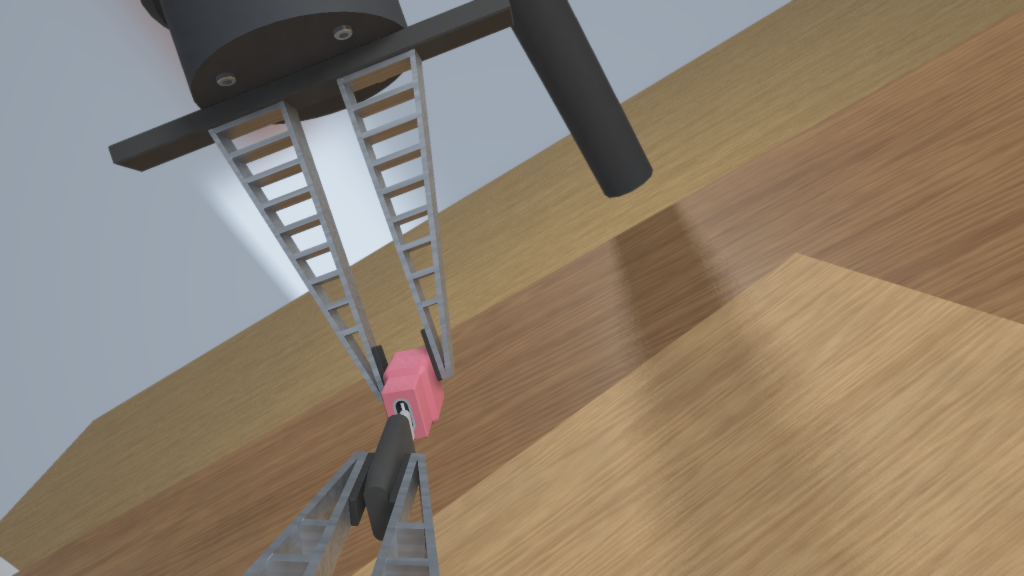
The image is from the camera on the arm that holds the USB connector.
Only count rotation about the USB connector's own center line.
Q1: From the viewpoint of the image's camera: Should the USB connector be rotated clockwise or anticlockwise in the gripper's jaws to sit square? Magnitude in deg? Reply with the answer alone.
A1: Clockwise, 9°
